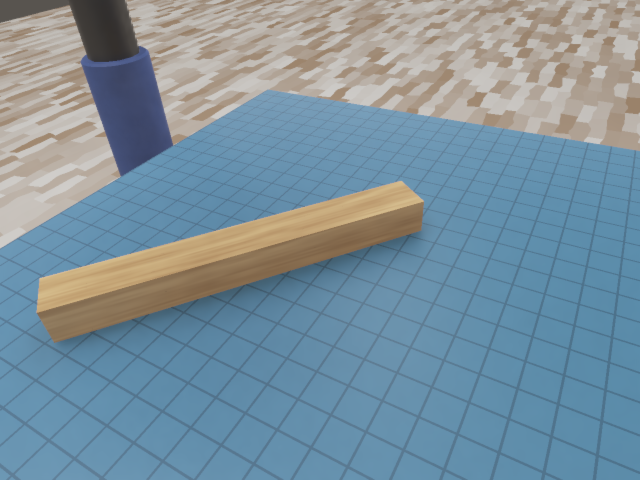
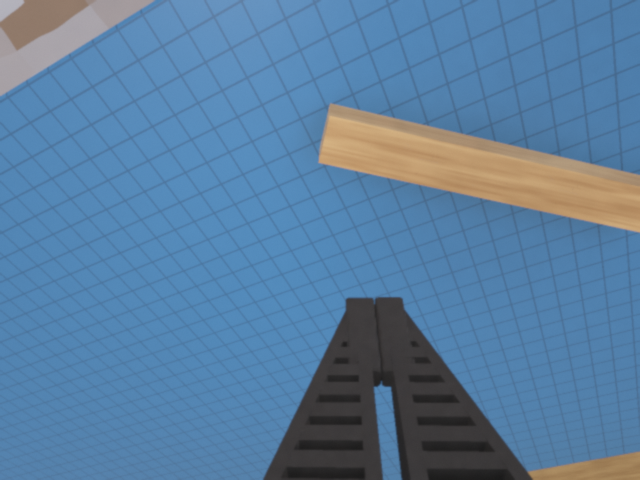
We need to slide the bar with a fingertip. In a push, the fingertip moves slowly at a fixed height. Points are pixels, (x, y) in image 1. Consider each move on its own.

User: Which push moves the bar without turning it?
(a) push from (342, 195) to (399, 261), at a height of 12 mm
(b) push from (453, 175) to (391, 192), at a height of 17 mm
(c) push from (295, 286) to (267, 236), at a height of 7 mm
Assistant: (b)

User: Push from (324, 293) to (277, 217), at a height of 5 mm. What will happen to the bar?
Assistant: It slides, and turns counterclockwise by about 30° (seen from above).

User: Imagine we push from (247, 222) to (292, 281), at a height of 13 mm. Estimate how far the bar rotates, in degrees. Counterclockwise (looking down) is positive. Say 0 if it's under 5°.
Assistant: -21

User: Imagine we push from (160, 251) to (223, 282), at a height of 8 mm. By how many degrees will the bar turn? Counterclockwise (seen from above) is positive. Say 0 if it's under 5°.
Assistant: 17

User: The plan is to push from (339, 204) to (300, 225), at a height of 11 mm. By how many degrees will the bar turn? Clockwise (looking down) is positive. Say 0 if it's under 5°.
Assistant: 0

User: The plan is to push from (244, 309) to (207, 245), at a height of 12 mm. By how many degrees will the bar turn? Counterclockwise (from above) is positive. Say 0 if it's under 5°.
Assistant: -19
